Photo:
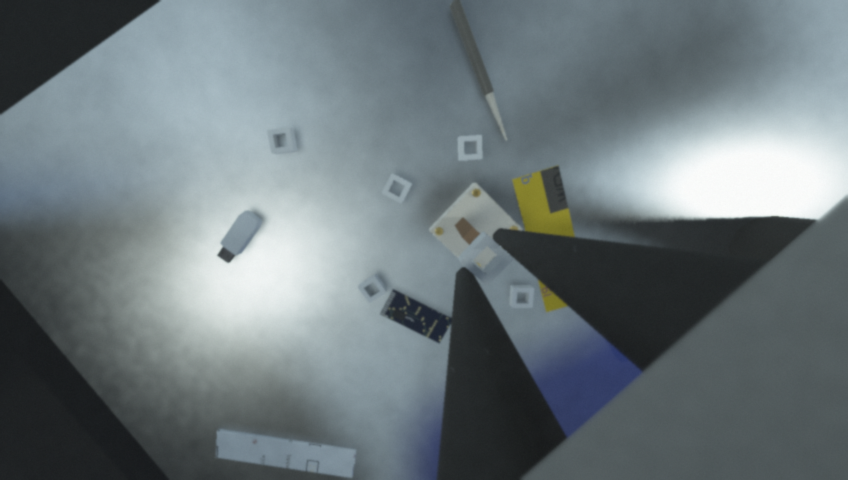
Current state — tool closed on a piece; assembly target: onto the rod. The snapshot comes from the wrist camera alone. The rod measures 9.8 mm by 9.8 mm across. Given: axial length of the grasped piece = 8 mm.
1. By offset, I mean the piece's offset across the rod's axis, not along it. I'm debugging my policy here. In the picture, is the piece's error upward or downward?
Downward
